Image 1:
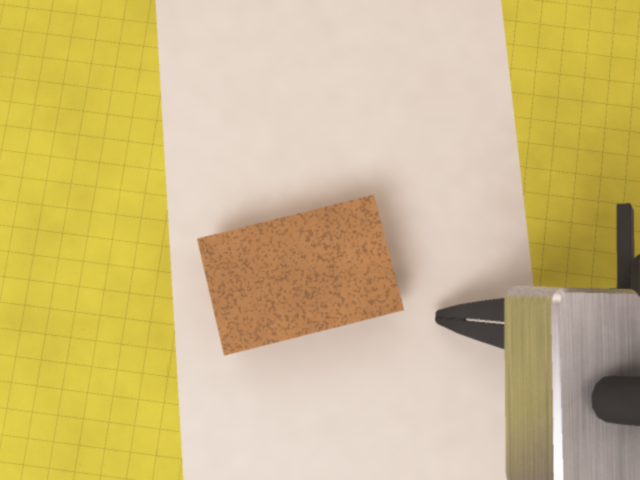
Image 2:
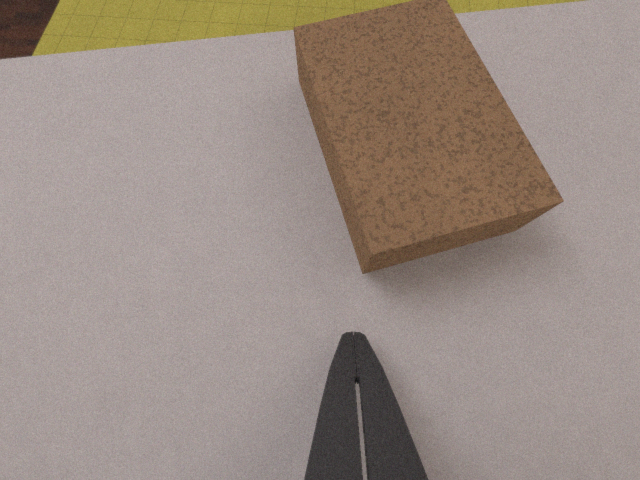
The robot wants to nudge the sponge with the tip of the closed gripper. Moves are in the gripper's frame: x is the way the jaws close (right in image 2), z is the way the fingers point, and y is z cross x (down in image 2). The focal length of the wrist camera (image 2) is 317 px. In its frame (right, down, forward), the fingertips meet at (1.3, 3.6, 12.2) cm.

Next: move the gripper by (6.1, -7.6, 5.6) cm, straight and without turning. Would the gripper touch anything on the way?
Yes.
